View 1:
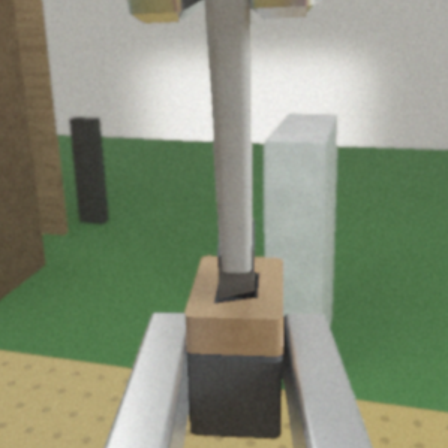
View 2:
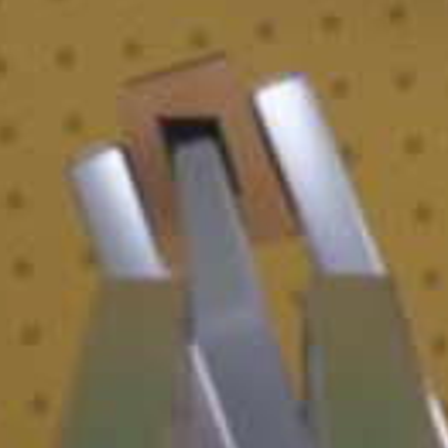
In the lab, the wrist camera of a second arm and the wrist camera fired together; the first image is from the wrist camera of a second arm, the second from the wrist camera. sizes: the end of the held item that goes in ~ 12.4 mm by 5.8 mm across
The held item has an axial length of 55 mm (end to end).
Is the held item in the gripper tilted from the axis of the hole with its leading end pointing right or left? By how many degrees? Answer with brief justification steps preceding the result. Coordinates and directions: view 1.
Leading end at (238, 275)
30 mm back along its center line: (233, 116)
If it were straight, that would be at (236, 105)
The difference has a component of 3.3 px left
At about 6.48 px/mm, that's 3.3 / 6.48 = 0.5 mm
Its tail end leans asin(0.5 / 30) = 1° that way, so its leading end points right
Answer: right, 1°
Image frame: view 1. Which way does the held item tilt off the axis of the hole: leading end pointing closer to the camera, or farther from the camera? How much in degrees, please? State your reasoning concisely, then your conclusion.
If it were straight, the held item would be seen about 64° from end-on
It's seen about 52° from end-on
Its tail end leans 64 - 52 = 12° closer to the camera, so its leading end points farther from the camera
Answer: farther, 12°
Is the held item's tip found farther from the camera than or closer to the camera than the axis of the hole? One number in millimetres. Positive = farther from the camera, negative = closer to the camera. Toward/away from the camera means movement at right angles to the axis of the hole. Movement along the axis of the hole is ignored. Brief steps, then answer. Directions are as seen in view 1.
Leading end at (238, 275), hole at (238, 284)
Gap along the axis ≈ 2.5 mm
Pushed straight in, it lands at (238, 288)
Its miss has a component of 4.1 px closer to the camera
Scale that way ≈ 2.66 px/mm
Offset = 4.1 / 2.66 = 1.5 mm
Answer: -1.5
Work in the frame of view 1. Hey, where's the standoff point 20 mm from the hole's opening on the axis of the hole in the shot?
(237, 177)
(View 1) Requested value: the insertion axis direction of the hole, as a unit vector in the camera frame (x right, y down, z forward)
[0.01, 0.96, 0.28]
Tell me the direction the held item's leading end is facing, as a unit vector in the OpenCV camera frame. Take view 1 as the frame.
[0.02, 0.88, 0.47]
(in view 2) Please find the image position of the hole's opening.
(200, 164)
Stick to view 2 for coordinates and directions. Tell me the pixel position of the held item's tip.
(205, 178)
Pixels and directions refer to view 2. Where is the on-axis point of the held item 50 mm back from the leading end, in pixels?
(247, 369)
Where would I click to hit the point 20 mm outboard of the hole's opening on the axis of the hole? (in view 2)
(201, 183)
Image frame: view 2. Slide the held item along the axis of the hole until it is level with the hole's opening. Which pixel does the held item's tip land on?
(205, 175)
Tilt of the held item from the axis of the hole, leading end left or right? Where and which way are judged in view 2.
left
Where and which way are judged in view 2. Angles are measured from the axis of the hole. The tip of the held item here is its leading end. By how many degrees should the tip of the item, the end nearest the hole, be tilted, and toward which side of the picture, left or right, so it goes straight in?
3° to the right
